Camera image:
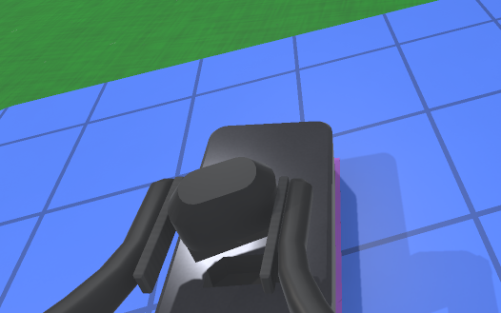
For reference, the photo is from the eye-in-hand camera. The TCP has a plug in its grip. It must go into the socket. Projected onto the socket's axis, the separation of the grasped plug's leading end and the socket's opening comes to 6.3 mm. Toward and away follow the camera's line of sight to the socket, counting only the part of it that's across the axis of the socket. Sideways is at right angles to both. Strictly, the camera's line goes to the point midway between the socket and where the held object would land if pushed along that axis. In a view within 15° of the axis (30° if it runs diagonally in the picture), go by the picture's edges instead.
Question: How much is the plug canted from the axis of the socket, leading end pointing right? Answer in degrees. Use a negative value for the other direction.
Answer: +3

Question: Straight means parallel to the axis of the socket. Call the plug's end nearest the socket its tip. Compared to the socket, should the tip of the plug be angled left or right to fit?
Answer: Left.

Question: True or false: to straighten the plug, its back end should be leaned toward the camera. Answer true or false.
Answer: false

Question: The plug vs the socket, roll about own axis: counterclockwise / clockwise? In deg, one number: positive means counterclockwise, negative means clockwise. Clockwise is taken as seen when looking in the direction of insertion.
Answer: +18

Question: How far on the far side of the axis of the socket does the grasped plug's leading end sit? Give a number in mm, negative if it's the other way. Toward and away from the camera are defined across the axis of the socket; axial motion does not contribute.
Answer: +8

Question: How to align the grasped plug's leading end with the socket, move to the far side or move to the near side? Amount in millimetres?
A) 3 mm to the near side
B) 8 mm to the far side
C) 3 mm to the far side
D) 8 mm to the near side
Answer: D

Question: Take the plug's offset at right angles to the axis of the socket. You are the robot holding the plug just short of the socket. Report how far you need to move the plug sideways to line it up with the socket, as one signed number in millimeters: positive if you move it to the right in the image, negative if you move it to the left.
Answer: +1 mm

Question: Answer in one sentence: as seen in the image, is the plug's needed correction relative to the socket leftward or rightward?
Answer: Its needed correction is rightward.

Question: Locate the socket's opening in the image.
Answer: [251, 269]

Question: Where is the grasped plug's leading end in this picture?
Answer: [238, 233]

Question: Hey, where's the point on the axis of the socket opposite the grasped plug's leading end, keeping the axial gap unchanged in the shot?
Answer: [248, 255]

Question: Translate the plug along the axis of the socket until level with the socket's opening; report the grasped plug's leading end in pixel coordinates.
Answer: [242, 247]
